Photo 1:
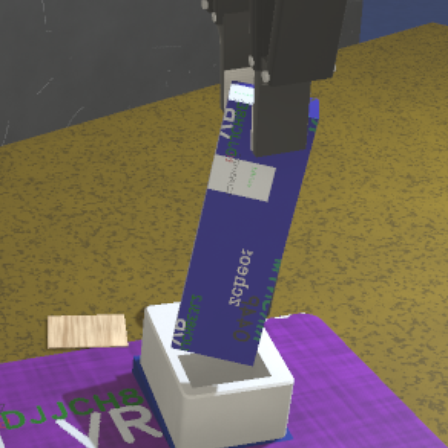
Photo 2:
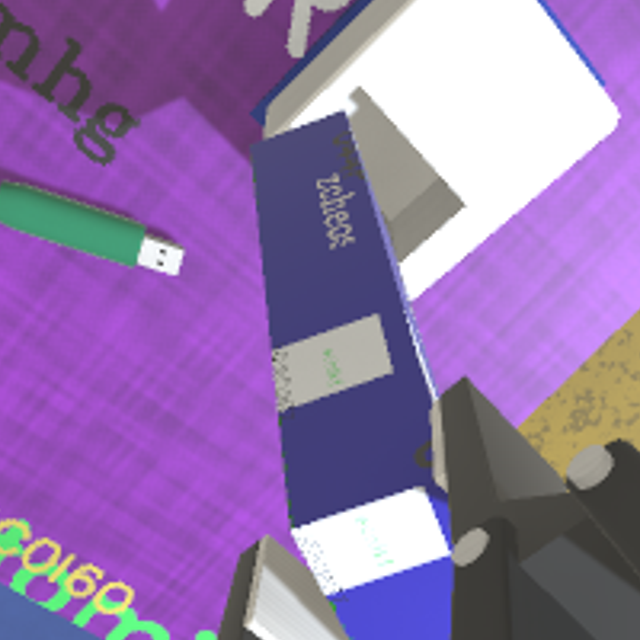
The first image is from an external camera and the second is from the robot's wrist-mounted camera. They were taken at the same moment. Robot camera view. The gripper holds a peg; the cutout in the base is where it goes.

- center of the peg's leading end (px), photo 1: (213, 343)
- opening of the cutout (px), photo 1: (224, 365)
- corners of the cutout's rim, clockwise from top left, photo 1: (177, 355), (254, 345), (271, 376), (192, 388)
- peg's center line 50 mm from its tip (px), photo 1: (235, 256)
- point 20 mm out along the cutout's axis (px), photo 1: (228, 334)
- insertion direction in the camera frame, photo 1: [-0.09, 0.90, 0.42]
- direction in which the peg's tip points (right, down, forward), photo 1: [-0.19, 0.91, 0.37]
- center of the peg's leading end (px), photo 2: (326, 204)
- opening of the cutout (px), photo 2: (379, 180)
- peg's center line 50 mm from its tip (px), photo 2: (350, 310)
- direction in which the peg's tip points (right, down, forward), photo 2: [-0.15, -0.65, 0.74]
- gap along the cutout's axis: 23.1 mm
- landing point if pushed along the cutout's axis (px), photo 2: (326, 172)
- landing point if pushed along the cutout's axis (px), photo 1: (209, 380)

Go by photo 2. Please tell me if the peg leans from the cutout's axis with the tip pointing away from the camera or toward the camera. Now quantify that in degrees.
toward, 5°

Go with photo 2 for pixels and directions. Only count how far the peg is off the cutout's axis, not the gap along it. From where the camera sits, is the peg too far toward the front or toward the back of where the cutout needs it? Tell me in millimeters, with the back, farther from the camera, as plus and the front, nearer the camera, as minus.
-3.0 mm

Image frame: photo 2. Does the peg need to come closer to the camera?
No.

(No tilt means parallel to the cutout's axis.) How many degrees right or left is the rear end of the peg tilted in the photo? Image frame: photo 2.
5° right.

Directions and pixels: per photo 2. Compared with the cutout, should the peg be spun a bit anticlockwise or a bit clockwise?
anticlockwise

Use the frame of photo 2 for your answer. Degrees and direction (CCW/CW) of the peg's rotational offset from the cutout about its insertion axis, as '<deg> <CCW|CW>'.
24 CW

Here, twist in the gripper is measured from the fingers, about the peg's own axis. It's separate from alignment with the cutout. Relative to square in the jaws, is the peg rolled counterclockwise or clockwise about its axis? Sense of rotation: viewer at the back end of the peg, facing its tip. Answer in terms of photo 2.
clockwise

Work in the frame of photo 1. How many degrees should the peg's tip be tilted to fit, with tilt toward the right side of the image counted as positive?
6°

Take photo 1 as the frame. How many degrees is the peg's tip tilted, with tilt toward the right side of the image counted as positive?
-6°
